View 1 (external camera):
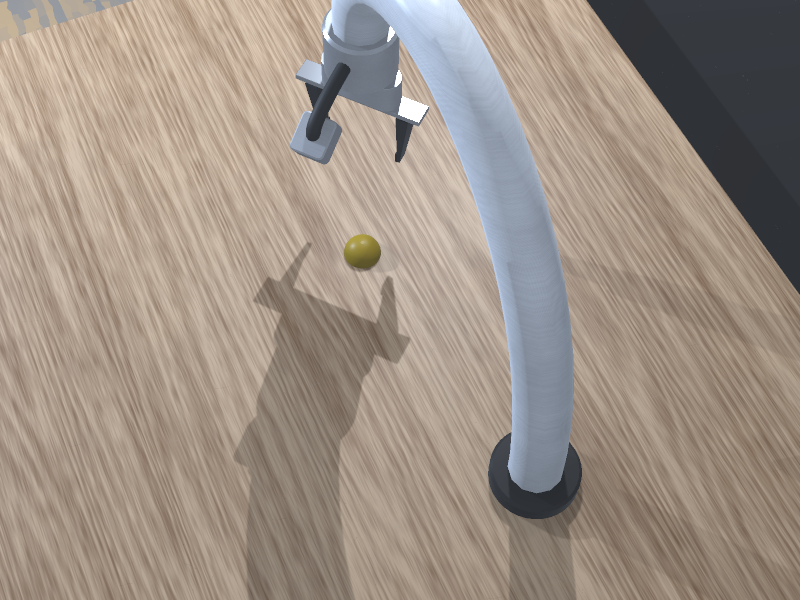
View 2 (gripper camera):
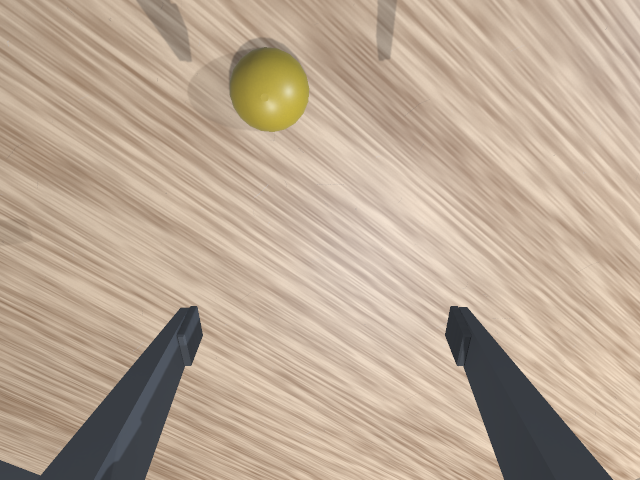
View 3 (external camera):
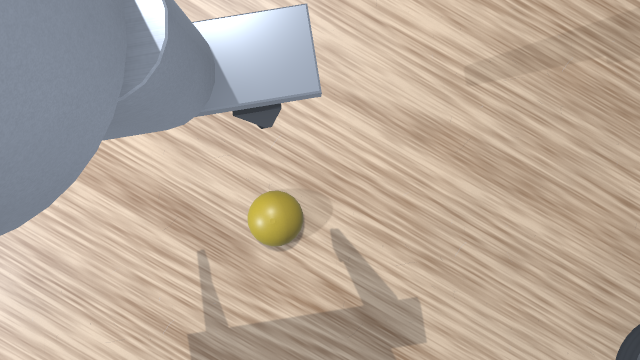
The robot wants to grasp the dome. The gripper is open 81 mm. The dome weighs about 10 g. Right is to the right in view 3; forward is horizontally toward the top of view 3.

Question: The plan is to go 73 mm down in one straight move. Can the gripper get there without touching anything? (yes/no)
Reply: yes
